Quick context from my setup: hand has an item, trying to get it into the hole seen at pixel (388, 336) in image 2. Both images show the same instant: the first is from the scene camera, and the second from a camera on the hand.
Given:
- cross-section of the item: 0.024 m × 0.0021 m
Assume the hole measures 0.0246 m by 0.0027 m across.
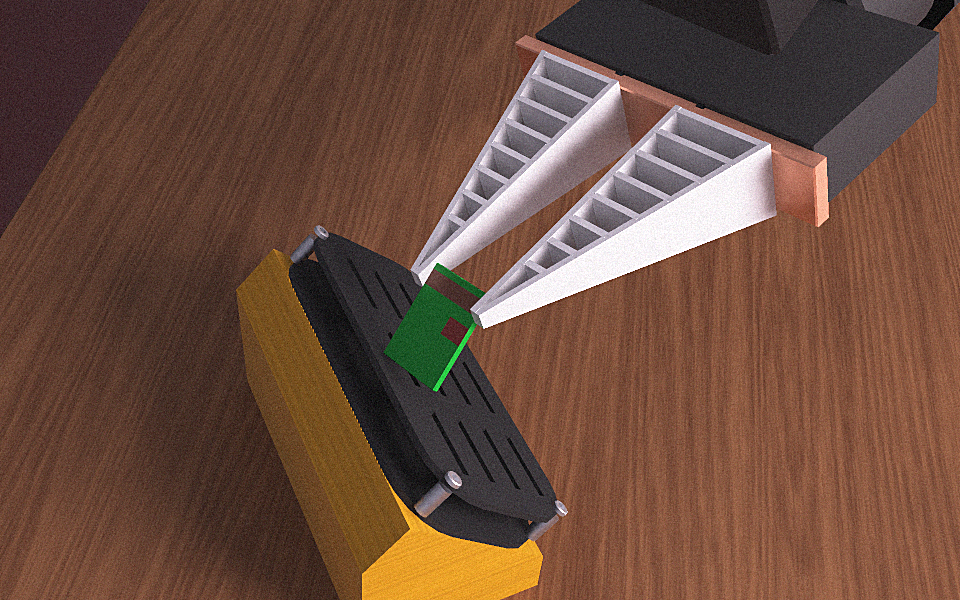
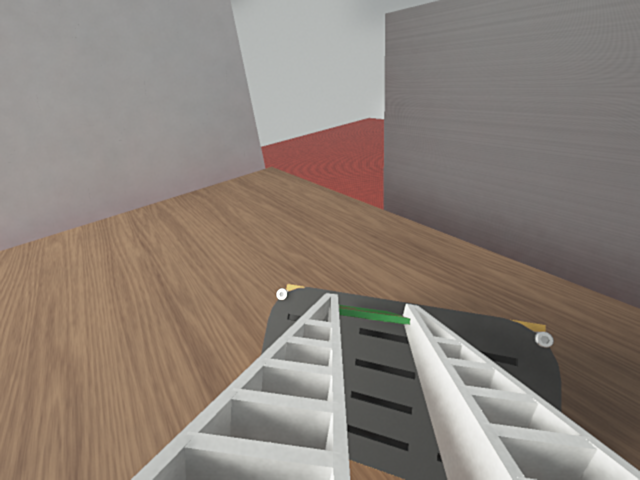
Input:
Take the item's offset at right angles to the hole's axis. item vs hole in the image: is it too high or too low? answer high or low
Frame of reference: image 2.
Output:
high
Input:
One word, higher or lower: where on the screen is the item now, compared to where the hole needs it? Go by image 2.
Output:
higher
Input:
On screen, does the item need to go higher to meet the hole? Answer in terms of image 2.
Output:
No
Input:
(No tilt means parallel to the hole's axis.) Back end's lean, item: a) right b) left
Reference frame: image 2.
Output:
a
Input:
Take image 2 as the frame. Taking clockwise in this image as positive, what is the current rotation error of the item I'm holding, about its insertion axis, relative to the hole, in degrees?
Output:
-2°
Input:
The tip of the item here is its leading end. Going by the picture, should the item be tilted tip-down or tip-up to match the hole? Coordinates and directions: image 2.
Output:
tip-down
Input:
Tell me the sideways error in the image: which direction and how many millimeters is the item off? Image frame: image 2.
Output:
Left, 11.2 mm
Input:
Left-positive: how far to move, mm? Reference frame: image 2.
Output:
-11.2 mm
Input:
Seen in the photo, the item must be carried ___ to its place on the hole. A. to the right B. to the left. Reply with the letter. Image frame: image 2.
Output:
A
